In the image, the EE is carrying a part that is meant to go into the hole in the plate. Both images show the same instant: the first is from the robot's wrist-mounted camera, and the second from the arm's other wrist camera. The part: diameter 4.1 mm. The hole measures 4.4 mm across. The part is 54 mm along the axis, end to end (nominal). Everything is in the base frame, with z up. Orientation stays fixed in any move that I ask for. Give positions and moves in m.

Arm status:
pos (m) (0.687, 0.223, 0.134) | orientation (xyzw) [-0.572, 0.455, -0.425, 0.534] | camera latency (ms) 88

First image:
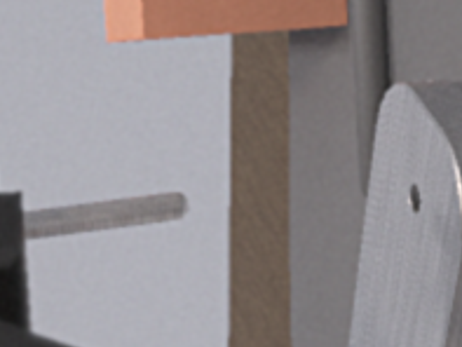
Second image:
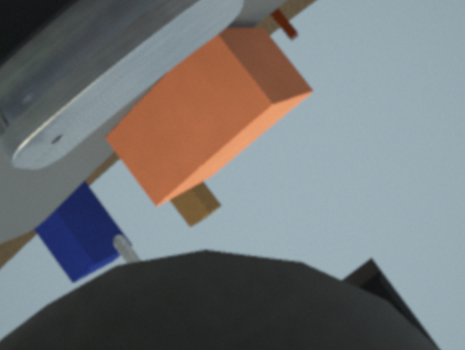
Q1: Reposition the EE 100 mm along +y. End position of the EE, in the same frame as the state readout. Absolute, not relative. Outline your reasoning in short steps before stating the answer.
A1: Now at (0.687, 0.223, 0.134)
Move by (0.000, 0.100, 0.000)
x: 0.687 + 0.000 = 0.687
y: 0.223 + 0.100 = 0.323
z: 0.134 + 0.000 = 0.134
Answer: (0.687, 0.323, 0.134)
